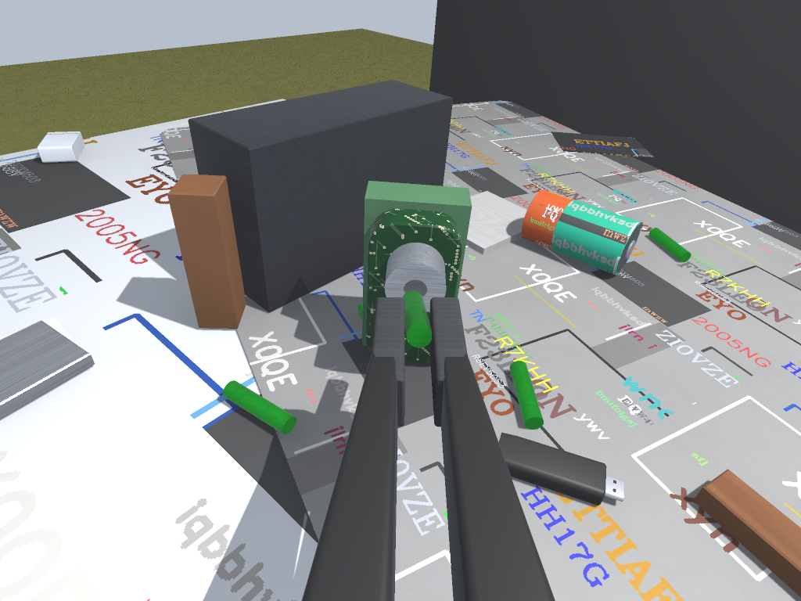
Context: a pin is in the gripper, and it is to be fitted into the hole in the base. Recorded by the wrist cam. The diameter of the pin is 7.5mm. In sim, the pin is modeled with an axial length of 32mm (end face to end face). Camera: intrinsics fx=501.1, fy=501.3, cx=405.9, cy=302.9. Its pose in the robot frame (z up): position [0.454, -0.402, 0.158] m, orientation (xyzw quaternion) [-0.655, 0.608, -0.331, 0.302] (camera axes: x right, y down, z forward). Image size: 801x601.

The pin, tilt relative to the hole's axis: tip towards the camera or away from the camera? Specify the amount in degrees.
away, 18°

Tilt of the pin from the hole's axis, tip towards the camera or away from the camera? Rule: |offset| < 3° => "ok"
away

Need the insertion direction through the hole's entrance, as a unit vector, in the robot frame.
[1.00, 0.01, 0.00]

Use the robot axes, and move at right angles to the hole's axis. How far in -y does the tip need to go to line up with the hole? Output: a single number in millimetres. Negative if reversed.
1

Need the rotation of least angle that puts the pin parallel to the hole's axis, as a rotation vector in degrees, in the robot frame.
[0, -18, -4]

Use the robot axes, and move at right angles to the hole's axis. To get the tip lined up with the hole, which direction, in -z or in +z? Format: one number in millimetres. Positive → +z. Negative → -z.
-1

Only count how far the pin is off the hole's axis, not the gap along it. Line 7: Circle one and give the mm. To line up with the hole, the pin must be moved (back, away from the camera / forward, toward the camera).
Back, away from the camera, 1 mm
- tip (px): (412, 300)
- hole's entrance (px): (415, 289)
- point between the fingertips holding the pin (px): (417, 319)
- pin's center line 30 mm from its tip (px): (419, 333)
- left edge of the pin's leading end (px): (401, 300)
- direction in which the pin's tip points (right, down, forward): [-0.05, -0.32, 0.95]
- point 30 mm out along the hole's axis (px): (414, 344)
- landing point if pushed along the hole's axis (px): (412, 287)
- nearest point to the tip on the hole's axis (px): (415, 302)
